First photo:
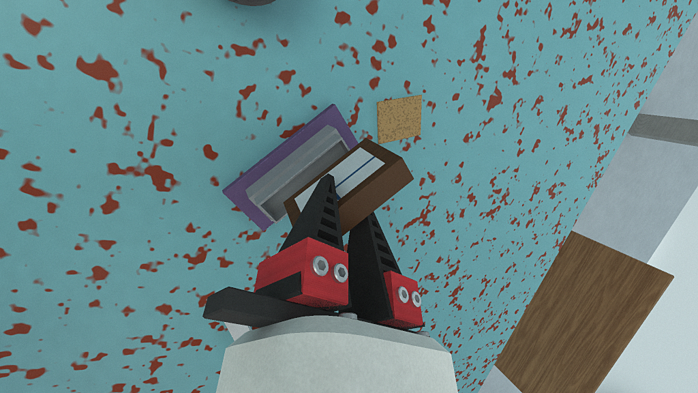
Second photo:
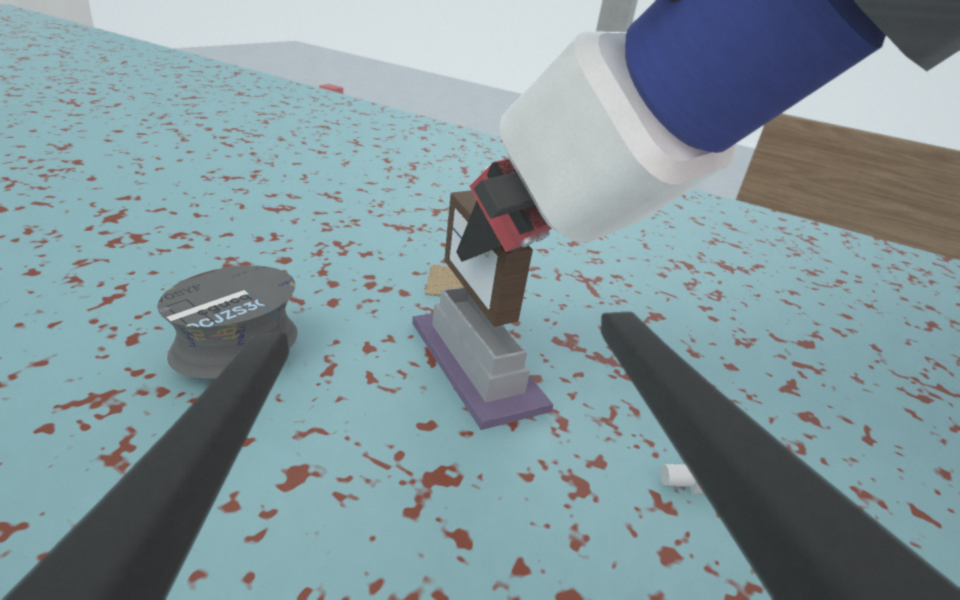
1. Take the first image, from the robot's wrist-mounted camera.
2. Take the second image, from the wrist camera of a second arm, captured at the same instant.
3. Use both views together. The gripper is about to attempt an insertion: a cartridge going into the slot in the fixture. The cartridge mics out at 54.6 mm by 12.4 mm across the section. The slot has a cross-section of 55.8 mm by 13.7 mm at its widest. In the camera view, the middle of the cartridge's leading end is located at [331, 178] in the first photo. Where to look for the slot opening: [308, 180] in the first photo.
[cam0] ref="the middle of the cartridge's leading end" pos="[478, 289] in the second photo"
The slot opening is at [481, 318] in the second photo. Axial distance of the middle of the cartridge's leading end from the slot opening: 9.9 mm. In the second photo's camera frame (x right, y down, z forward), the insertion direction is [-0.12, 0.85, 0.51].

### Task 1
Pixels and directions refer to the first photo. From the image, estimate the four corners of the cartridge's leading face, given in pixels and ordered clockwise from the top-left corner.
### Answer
[283, 202], [365, 137], [376, 155], [297, 217]

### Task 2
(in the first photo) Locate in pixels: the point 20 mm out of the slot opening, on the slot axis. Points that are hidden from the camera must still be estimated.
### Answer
[321, 194]

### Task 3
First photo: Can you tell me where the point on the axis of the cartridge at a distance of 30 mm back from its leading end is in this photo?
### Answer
[351, 201]

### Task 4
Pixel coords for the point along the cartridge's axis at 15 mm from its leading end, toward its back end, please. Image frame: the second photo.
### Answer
[482, 262]

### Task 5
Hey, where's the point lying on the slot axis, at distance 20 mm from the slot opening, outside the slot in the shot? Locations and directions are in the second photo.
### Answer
[487, 281]

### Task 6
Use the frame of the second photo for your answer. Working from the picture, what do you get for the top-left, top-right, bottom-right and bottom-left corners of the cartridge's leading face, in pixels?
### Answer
[444, 260], [466, 257], [518, 321], [493, 327]

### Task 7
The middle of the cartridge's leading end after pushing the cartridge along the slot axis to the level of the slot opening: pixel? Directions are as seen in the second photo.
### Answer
[476, 307]

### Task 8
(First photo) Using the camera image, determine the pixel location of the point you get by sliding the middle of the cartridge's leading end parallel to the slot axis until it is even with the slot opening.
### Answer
[324, 172]

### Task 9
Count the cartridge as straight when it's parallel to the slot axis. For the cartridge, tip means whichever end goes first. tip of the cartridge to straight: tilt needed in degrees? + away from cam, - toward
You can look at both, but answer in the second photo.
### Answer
-5.4°

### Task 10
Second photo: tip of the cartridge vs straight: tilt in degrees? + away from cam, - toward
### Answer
+5.4°

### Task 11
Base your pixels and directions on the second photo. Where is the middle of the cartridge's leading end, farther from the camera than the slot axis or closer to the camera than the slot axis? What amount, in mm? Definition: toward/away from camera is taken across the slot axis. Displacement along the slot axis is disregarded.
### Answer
Farther, 9 mm

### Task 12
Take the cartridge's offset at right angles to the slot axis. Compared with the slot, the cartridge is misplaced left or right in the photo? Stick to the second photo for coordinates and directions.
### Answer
Left

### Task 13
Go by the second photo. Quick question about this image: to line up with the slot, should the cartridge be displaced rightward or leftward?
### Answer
It should be displaced rightward.

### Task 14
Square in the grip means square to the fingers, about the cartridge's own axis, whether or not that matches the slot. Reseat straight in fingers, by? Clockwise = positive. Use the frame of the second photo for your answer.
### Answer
-19.6°

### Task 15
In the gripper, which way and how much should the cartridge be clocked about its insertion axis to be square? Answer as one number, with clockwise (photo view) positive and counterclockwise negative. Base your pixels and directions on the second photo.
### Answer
-19.6°

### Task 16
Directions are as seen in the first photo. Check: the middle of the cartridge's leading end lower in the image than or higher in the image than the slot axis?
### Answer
Higher
